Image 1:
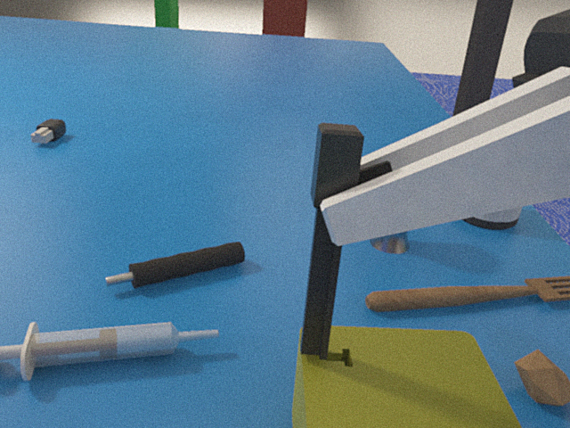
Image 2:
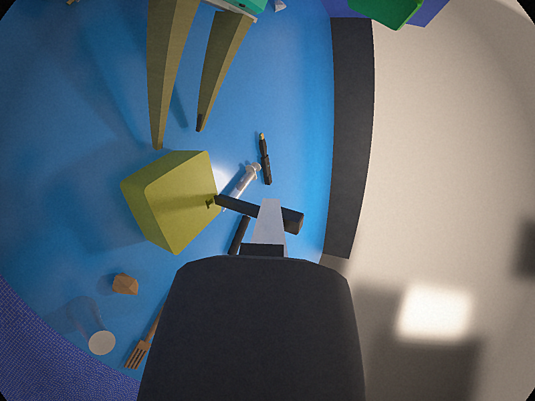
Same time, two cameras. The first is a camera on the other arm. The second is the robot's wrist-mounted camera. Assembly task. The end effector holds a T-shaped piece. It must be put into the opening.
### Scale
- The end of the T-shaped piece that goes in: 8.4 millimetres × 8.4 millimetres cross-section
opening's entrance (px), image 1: x=338, y=357
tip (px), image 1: x=312, y=351
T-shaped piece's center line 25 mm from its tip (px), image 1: x=321, y=284
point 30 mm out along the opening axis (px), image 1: x=349, y=281
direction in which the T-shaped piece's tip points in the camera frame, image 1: [-0.08, 0.93, 0.35]
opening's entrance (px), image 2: x=209, y=202
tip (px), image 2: x=217, y=197
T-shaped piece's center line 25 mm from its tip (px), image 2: x=241, y=205
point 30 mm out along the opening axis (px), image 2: x=239, y=209
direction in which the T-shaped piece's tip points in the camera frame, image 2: [-0.89, -0.27, 0.36]
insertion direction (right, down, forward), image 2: [-0.90, -0.18, 0.40]
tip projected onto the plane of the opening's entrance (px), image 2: x=215, y=197
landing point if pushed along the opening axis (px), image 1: x=312, y=355
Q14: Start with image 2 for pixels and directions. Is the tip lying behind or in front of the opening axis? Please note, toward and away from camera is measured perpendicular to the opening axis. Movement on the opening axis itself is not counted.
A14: behind
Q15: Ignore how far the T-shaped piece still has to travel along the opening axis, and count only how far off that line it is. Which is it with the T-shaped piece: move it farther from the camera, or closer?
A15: Move it closer to the camera, 7 mm.
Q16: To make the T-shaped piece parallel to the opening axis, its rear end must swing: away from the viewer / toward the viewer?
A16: toward
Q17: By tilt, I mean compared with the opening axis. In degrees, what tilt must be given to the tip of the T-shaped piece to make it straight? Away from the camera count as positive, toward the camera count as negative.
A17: +3°
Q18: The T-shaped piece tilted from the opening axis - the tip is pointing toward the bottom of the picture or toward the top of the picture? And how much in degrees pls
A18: up, 5°
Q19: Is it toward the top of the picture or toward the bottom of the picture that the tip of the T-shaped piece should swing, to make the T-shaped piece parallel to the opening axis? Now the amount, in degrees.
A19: down, 5°
